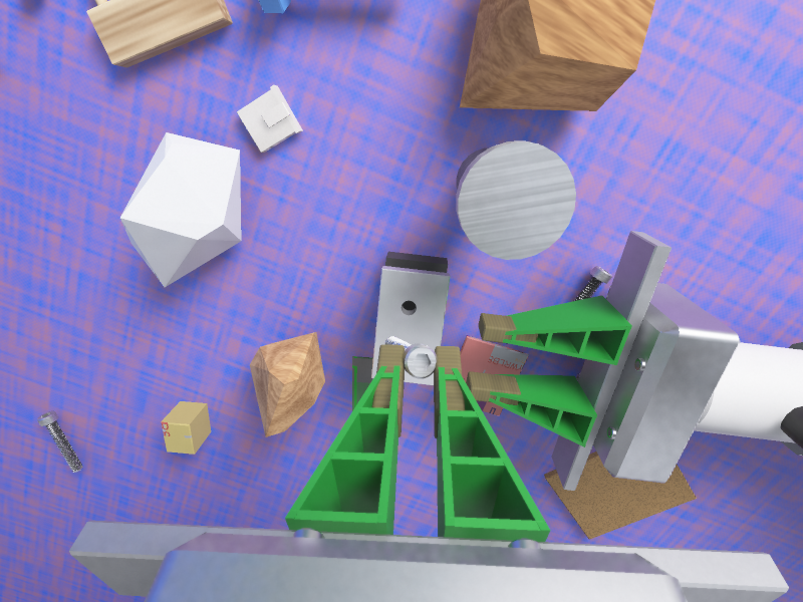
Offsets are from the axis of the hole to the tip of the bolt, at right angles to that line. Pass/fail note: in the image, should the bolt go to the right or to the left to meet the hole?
To the right

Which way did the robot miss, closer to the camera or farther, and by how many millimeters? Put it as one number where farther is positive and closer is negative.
+9.0 mm

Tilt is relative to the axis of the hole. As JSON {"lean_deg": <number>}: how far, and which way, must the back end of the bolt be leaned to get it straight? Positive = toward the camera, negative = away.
{"lean_deg": -16}

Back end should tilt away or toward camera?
away

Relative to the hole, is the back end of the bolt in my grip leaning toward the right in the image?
Yes
